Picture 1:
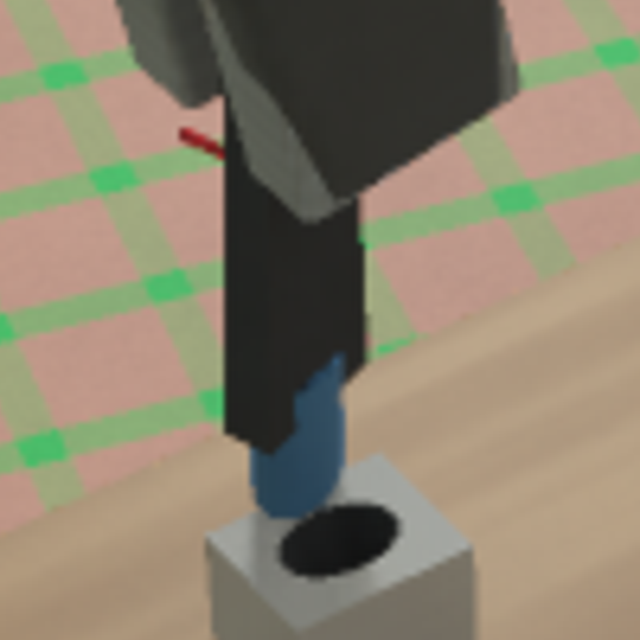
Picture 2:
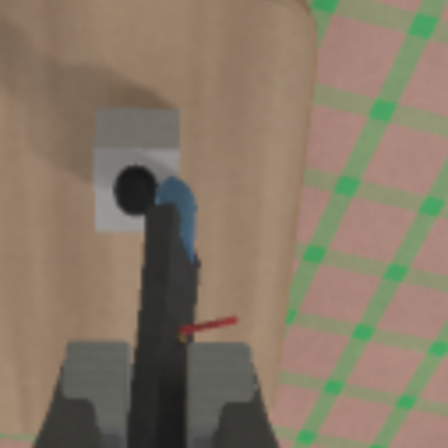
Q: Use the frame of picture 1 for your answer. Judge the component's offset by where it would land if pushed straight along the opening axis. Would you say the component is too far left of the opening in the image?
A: Yes

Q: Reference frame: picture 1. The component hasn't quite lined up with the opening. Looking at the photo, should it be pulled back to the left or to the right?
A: It should be pulled back to the right.

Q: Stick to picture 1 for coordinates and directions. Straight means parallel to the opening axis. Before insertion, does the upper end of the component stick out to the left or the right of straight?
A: right

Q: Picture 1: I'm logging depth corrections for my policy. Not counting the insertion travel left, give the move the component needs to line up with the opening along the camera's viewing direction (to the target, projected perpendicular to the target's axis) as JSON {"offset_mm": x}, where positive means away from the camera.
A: {"offset_mm": -4.5}

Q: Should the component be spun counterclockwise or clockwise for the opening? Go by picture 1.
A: Clockwise

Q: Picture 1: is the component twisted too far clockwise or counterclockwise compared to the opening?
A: counterclockwise

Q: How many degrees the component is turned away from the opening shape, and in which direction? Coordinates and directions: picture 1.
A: 20° counterclockwise

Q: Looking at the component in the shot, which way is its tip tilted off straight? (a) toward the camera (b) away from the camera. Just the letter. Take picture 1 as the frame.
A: b

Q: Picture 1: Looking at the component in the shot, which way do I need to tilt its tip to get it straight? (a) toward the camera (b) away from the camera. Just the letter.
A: a

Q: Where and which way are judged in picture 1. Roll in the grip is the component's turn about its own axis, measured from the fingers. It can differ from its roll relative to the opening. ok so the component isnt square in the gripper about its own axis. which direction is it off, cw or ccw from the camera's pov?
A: ccw
